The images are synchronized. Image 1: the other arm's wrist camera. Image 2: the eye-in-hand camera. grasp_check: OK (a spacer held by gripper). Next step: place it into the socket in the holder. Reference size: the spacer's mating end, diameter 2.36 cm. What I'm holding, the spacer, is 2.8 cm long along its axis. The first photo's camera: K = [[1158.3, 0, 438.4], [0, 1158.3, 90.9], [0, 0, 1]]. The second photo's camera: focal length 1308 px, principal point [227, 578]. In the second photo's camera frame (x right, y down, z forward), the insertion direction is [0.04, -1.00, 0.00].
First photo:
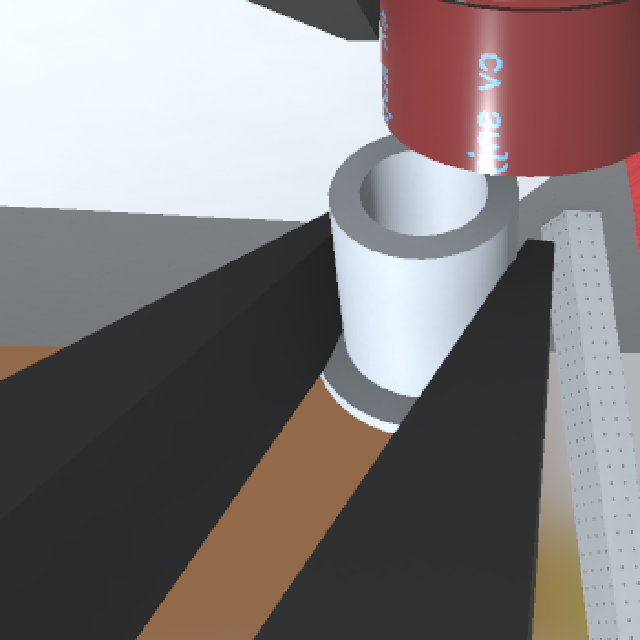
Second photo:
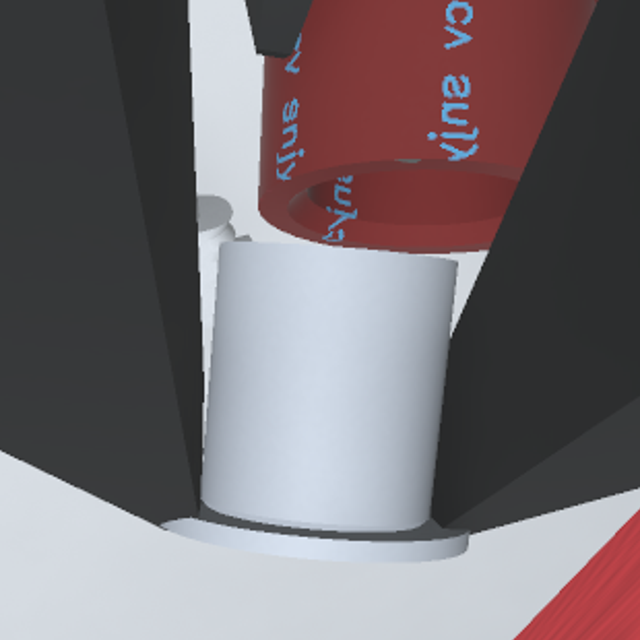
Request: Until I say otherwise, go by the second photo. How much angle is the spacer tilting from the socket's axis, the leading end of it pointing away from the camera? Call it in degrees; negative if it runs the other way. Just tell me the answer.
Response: -12

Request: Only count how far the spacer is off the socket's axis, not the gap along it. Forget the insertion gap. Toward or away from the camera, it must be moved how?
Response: Away from the camera

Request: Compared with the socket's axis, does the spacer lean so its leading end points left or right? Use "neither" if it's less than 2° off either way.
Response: right

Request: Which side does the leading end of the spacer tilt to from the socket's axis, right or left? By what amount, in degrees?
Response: right, 3°
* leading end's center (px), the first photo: [423, 190]
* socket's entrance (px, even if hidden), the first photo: [520, 108]
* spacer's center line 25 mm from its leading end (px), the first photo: [430, 326]
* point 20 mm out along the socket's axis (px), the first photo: [516, 242]
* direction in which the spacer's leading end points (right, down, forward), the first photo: [-0.03, -0.79, -0.61]
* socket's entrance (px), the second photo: [420, 212]
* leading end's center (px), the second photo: [338, 253]
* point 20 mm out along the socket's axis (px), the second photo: [412, 398]
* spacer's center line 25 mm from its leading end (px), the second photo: [314, 502]
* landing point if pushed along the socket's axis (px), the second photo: [341, 177]
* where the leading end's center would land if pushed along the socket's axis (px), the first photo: [423, 136]

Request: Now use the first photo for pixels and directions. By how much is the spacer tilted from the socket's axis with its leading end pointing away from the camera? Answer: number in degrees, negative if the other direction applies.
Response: -12

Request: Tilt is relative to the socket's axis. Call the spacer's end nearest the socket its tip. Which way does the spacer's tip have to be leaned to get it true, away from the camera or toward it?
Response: Away
